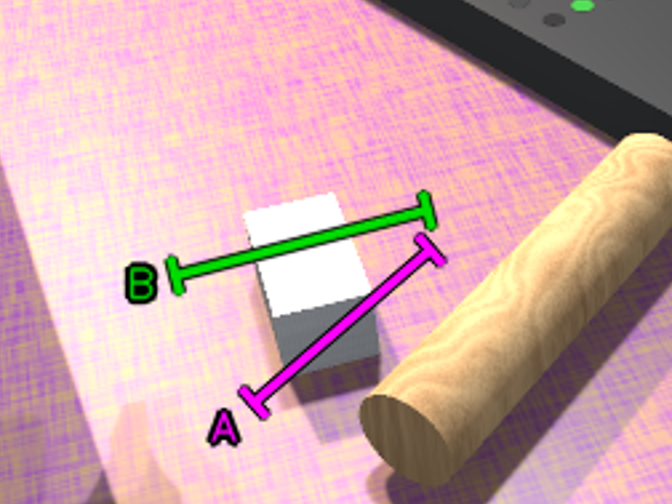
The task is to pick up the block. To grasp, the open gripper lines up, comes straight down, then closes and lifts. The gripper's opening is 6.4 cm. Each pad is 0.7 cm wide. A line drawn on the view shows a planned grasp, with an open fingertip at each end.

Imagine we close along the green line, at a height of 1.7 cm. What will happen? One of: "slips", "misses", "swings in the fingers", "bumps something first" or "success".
success
